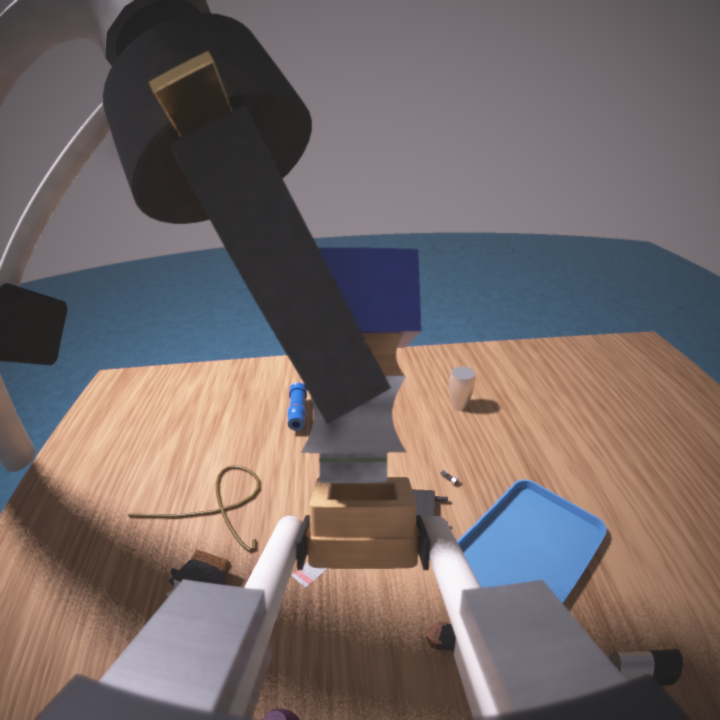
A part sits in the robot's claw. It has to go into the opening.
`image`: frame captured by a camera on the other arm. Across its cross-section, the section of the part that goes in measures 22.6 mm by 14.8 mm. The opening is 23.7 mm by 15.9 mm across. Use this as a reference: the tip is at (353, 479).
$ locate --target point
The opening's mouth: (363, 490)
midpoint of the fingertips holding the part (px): (357, 404)
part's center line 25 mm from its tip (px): (352, 408)
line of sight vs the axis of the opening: 67 deg
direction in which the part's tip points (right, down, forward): [0.01, 0.99, -0.11]
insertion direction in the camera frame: [0.00, 1.00, 0.08]
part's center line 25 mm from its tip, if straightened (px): (352, 409)
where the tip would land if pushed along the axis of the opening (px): (353, 494)
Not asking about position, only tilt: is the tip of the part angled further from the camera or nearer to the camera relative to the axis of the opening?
nearer
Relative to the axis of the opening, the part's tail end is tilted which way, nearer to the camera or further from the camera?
further
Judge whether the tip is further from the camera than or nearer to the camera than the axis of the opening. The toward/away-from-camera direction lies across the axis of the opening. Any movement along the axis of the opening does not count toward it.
nearer
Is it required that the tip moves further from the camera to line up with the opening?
yes
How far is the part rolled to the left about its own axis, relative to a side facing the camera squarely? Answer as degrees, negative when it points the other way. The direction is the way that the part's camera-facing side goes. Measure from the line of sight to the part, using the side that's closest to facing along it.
-1
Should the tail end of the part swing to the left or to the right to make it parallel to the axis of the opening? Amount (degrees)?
0 deg
